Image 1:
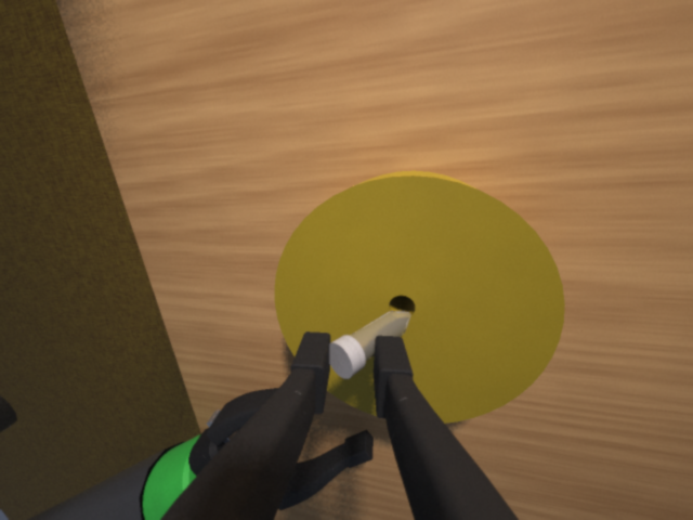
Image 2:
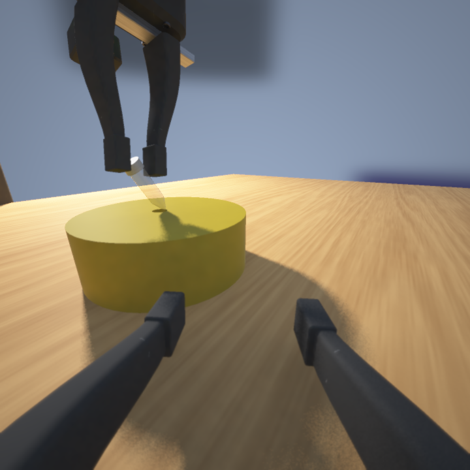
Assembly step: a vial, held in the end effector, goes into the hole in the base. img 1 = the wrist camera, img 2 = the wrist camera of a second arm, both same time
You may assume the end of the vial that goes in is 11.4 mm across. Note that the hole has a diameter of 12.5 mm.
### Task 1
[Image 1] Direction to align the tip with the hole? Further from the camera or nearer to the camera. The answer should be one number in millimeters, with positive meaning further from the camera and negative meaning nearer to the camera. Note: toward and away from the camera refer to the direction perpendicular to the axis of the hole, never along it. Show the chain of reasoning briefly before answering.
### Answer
Image 1: tip at [408, 314], hole at [401, 307]
Image 2: tip at [164, 208], hole at [159, 210]
Let g be the gap along the axis, d the offset away from image 1's camera, and s the offset to the right in image 1
s ≈ 3.1 mm
In image 1 it looks 3.1 mm out along the axis: 0.5 g + 0.87 d - 0.02 s = 3.1
In image 2 it looks 1.4 mm out along the axis: 0.97 g - 0.19 d + 0.13 s = 1.4
Solving: g = 1.6 mm, d = 2.7 mm
Answer: -2.7
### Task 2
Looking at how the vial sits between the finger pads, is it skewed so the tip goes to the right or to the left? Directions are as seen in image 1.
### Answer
right
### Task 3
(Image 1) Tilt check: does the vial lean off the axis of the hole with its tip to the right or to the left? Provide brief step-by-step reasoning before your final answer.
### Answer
Tip at [408, 314]
30 mm back along its center line: [365, 343]
If it were straight, that would be at [406, 357]
The difference has a component of 41.9 px to the left
At about 2.66 px/mm, that's 41.9 / 2.66 = 15.8 mm
Its back end leans asin(15.8 / 30) = 32° that way, so its tip points to the right
Answer: right
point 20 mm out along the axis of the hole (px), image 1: [399, 331]
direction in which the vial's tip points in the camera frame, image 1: [0.71, -0.24, 0.66]
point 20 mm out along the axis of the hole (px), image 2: [156, 186]
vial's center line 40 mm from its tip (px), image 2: [133, 167]
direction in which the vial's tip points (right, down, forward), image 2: [0.33, 0.65, 0.68]
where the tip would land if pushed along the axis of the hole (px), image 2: [164, 210]
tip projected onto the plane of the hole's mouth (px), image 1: [408, 312]
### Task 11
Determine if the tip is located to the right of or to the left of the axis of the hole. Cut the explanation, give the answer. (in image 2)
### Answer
right
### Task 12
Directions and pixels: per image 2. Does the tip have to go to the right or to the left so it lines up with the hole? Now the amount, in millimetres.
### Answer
left, 4.1 mm
